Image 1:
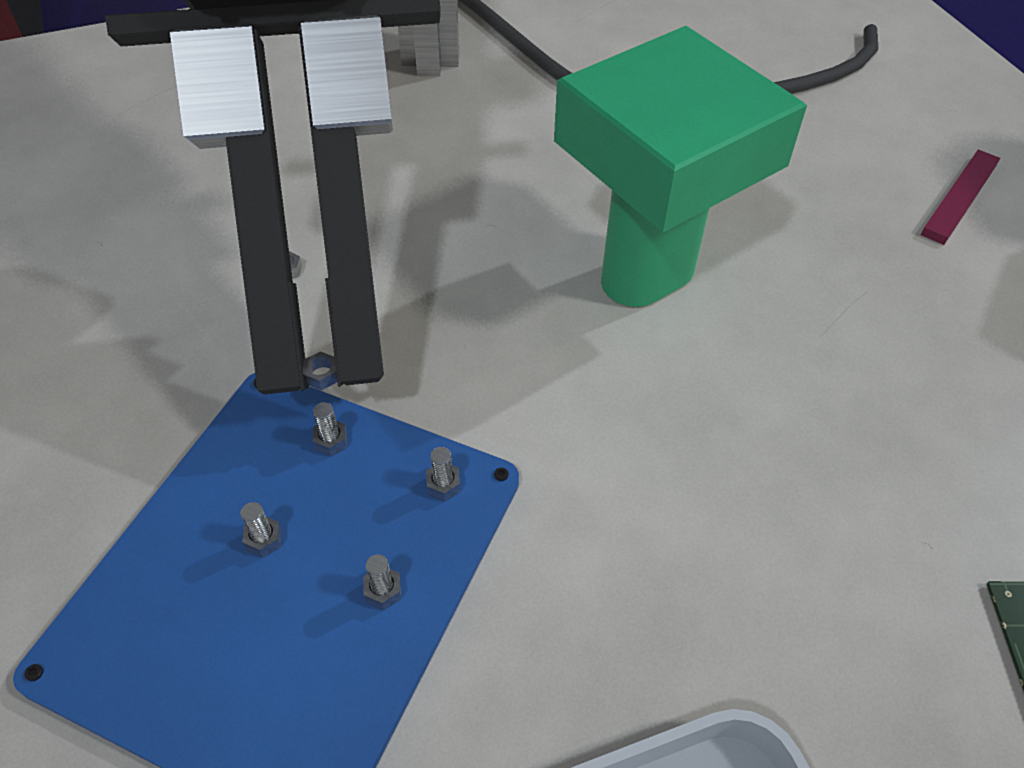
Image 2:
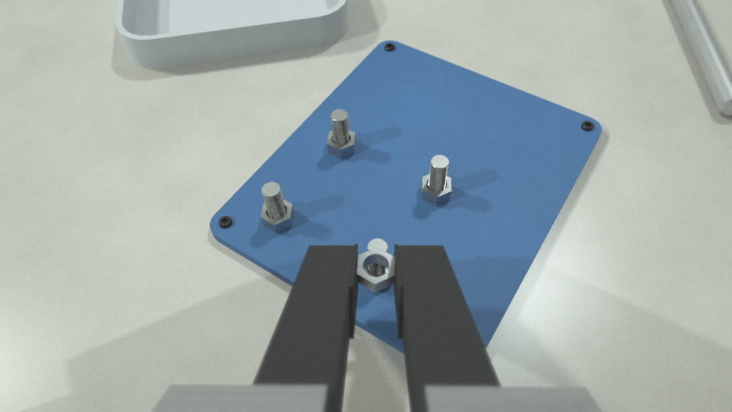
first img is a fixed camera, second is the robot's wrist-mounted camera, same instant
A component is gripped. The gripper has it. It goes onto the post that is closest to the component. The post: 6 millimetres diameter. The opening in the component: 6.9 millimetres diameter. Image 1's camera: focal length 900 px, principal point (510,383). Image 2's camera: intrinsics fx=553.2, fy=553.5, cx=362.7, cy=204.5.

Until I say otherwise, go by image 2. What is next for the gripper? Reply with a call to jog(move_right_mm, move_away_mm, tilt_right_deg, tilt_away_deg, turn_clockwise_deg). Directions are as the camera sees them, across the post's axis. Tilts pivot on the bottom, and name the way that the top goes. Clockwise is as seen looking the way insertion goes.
jog(0.4, 10.4, 0, 0, 0)
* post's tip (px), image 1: (322,409)
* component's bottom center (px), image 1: (322,376)
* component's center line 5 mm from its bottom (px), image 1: (319,365)
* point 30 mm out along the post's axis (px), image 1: (305,343)
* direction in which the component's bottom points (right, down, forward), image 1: [-0.01, 0.61, 0.79]
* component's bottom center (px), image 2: (376,274)
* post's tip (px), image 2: (377,246)
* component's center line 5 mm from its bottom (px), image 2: (376,265)
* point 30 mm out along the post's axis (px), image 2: (377,181)
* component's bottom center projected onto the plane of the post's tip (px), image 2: (376,279)
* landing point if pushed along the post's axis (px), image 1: (323,382)
